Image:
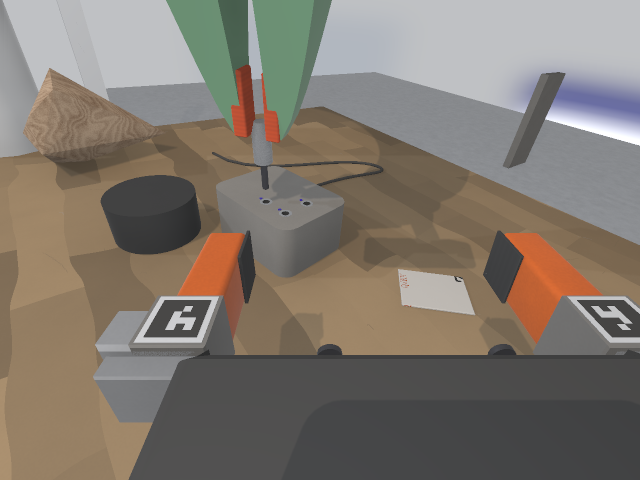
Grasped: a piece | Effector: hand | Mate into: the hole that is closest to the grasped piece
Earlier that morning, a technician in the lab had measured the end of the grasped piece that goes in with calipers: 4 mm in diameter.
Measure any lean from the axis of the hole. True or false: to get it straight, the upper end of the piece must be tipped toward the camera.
False
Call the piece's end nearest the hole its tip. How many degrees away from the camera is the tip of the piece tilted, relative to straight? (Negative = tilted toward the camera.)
4°
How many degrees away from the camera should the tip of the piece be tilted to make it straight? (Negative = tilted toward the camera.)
-4°
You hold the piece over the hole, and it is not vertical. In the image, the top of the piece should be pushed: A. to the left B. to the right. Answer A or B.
B
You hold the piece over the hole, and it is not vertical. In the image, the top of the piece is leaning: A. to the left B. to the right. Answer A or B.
A
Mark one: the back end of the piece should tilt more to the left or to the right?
right
